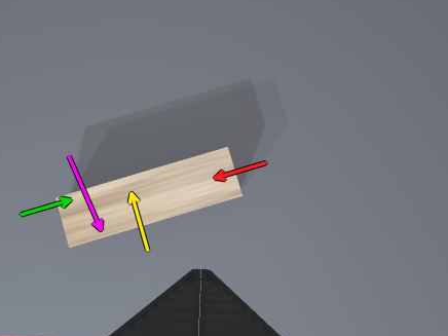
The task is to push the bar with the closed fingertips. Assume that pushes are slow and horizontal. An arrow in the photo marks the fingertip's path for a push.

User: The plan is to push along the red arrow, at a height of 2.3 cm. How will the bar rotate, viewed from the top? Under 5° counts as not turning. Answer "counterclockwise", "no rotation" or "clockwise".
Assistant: no rotation
